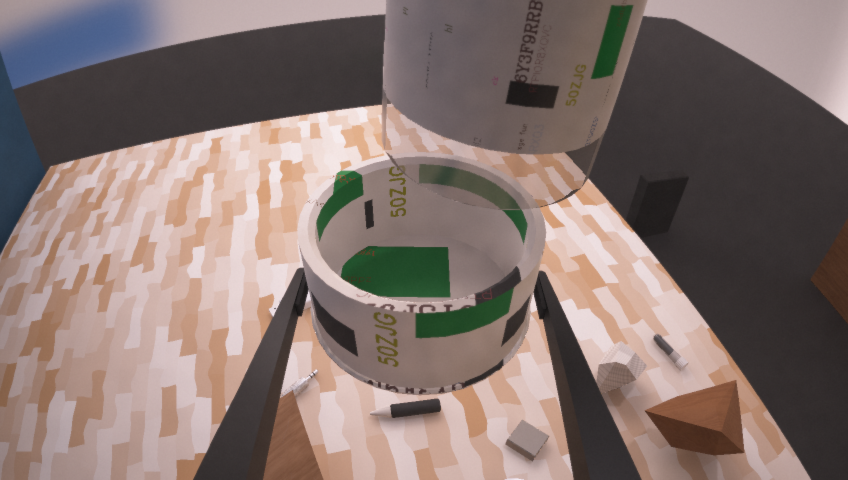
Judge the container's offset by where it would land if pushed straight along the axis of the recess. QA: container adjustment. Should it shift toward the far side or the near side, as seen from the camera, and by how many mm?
Near side, 11 mm

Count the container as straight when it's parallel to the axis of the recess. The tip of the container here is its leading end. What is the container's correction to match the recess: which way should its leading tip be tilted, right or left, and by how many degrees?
Right, 4 degrees

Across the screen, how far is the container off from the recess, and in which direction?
18 mm to the right

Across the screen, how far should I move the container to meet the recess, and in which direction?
18 mm to the left

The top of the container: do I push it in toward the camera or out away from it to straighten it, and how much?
Out away from the camera, 4 degrees

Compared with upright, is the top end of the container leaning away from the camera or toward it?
toward

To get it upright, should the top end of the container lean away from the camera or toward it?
away
